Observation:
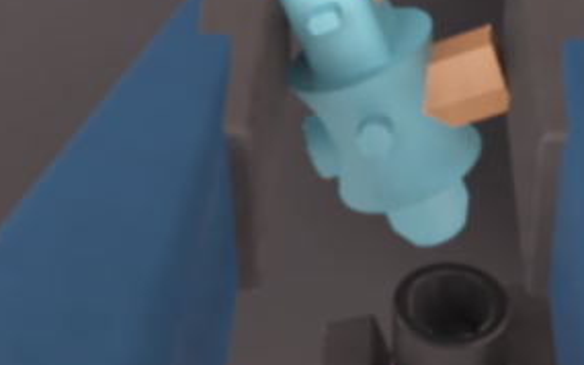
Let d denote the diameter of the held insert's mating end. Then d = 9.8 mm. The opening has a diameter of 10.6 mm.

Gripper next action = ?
Swing the held insert's tail end 23° to the right and 7° toward the viewer, pivoting on its leading end. Move the held insert 2.2 mm to the right. Then slide it straight in.
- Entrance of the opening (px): [451, 302]
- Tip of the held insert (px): [437, 225]
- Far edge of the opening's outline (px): [452, 272]
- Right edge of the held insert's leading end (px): [465, 218]
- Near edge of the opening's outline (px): [450, 333]
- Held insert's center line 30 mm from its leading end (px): [342, 15]
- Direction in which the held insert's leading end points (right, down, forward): [0.38, 0.85, 0.36]
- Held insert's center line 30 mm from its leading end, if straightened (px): [444, 18]
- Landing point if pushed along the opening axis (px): [434, 302]
